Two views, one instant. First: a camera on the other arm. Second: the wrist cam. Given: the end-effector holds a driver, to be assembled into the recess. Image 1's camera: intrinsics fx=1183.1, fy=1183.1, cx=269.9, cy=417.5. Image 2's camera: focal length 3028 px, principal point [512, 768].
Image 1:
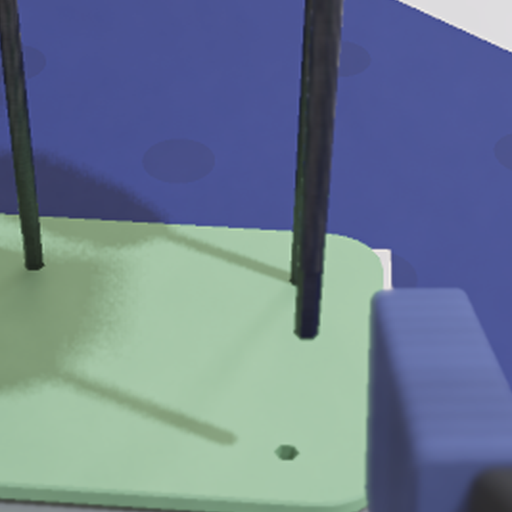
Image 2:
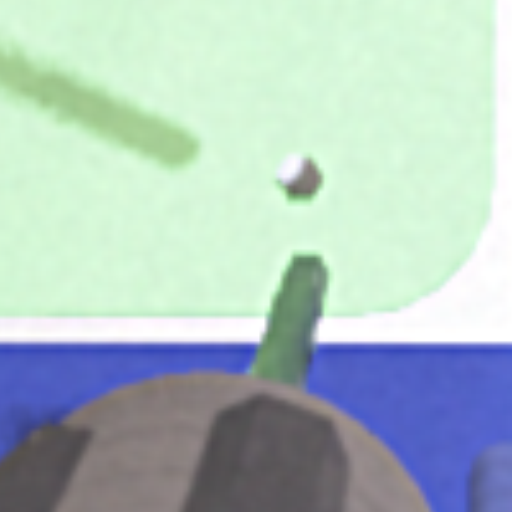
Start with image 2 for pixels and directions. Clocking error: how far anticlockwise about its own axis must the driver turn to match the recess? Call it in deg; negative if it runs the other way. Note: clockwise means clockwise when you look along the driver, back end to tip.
-1

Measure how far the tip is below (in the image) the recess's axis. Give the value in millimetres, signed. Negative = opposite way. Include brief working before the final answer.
Tip at [307, 273], recess at [299, 178]
Gap along the axis ≈ 21.6 mm
Pushed straight in, it lands at [323, 215]
Its miss has a component of 36.8 px toward the bottom of the picture
Scale that way ≈ 14.19 px/mm
Offset = 36.8 / 14.19 = 2.6 mm
Answer: 2.6

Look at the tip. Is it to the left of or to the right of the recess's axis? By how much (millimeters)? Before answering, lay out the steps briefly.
Tip at [307, 273], recess at [299, 178]
Gap along the axis ≈ 21.6 mm
Pushed straight in, it lands at [323, 215]
Its miss has a component of 22.7 px to the right
Scale that way ≈ 14.14 px/mm
Offset = 22.7 / 14.14 = 1.6 mm
Answer: 1.6 mm right

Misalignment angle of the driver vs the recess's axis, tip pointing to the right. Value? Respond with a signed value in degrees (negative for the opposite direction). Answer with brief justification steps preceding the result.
Tip at [307, 273]
50 mm back along its center line: [253, 466]
If it were straight, that would be at [253, 466]
The difference has a component of 0.0 px to the left
At about 20.55 px/mm, that's 0.0 / 20.55 = 0.0 mm
Its back end leans asin(0.0 / 50) = 0° that way
Answer: 0

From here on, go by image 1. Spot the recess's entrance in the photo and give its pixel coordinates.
[286, 452]

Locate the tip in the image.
[306, 335]

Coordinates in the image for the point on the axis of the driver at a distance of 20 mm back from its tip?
[315, 190]

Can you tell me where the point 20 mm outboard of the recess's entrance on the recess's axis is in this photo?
[293, 332]

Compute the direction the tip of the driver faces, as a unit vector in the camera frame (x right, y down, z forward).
[-0.03, 0.77, 0.63]

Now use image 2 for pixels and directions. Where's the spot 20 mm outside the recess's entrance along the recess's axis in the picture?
[282, 228]

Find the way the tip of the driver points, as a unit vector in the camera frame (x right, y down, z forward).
[-0.01, -0.34, 0.94]

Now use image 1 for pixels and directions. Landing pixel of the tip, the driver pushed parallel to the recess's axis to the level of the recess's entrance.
[297, 465]

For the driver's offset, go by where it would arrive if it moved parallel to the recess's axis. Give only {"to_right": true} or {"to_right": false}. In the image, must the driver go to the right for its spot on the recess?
{"to_right": false}

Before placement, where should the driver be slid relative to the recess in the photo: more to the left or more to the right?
It should be slid more to the left.
